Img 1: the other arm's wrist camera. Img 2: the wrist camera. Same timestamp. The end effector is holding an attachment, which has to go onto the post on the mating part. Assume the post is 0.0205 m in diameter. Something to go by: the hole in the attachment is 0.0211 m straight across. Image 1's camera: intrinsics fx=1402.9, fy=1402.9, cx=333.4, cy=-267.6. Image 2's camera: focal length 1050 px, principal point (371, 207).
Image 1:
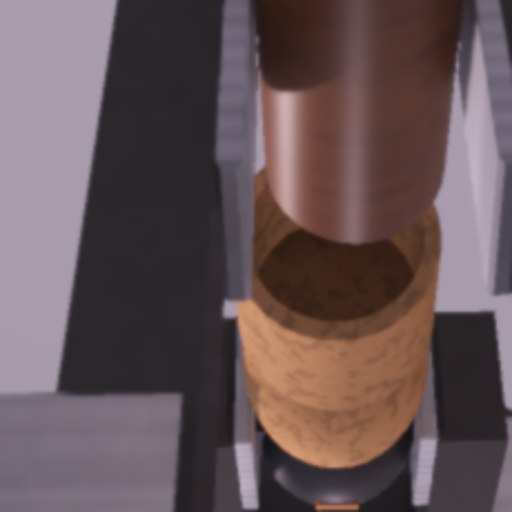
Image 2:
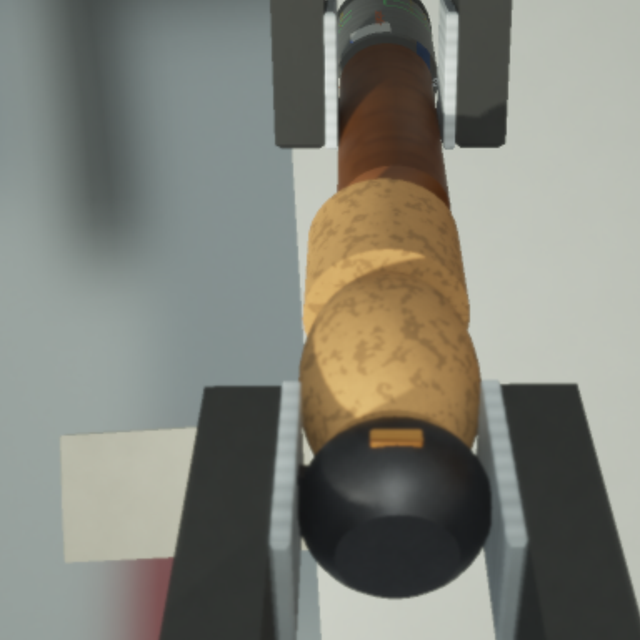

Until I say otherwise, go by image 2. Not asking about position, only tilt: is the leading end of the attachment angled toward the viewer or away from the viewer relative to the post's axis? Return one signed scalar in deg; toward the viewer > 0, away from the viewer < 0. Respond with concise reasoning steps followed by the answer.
If it were straight, the attachment would be seen about 34° from end-on
It's seen about 34° from end-on
Its tail end leans 34 - 34 = 0°
=> 0
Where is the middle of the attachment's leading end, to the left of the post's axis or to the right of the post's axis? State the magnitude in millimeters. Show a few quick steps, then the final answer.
Leading end at (383, 242), post at (394, 221)
Gap along the axis ≈ 10.7 mm
Pushed straight on, it lands at (381, 208)
Its miss has a component of 11.8 px to the left
Scale that way ≈ 5.7 px/mm
Offset = 11.8 / 5.7 = 2.1 mm
=> left, 2.1 mm
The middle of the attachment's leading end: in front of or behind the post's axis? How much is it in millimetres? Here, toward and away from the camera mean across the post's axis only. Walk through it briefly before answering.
Image 2: leading end at (383, 242), post at (394, 221)
Image 1: leading end at (335, 233), post at (354, 166)
Let g be the gap along the axis, d the offset away from image 2's camera, and s the offset to the right in image 2
s ≈ -2.1 mm
In image 2 it looks 3.4 mm out along the axis: 0.54 g + 0.84 d + 0.01 s = 3.4
In image 1 it looks 7.7 mm out along the axis: 0.48 g - 0.88 d = 7.7
Solving: g = 10.8 mm, d = -2.9 mm
=> in front, 2.9 mm
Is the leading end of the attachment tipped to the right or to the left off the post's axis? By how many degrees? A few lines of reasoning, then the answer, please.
Leading end at (383, 242)
50 mm back along its center line: (393, 463)
If it were straight, that would be at (393, 463)
The difference has a component of 0.0 px to the right
At about 7.95 px/mm, that's 0.0 / 7.95 = 0.0 mm
Its tail end leans asin(0.0 / 50) = 0° that way
=> 0°
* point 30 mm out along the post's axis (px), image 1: (352, 283)
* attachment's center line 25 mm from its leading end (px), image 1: (335, 323)
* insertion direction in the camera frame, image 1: [0.00, -0.72, -0.69]
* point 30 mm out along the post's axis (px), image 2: (400, 327)
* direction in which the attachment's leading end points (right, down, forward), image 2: [-0.02, -0.53, 0.85]
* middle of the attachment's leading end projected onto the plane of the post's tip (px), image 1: (336, 188)
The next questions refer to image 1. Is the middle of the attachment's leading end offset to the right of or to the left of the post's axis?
left
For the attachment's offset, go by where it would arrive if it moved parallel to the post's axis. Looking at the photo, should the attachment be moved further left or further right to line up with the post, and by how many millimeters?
Further right, 2.1 mm
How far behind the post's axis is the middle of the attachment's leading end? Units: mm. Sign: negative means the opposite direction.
-2.8
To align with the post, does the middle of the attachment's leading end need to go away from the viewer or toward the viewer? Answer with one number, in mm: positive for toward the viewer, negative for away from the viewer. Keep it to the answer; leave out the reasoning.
-2.8
